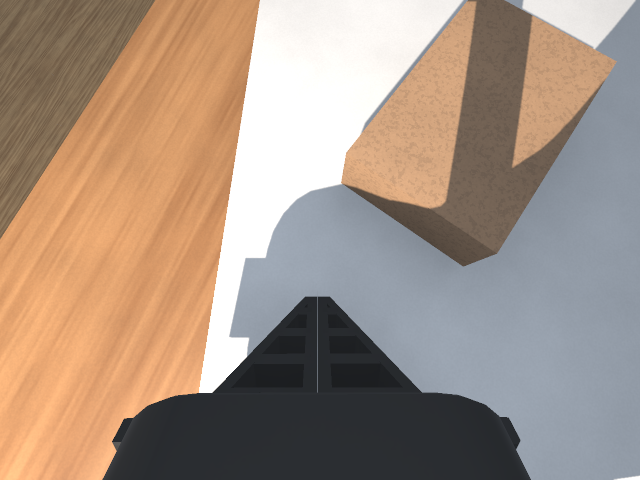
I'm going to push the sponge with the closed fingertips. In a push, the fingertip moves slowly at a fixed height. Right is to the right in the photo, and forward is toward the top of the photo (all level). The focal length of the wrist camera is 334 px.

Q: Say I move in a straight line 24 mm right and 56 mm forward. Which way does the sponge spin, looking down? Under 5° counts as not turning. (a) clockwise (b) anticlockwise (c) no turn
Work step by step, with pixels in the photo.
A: The push goes from (317, 307) to (378, 165).
In the photo, it goes mostly up.
The center of mass is at (471, 125). Projected to the push's height, it's at (463, 135).
The push's line passes left of the center of mass.
Pushing up, left of the center of mass, turns it clockwise.
Answer: a
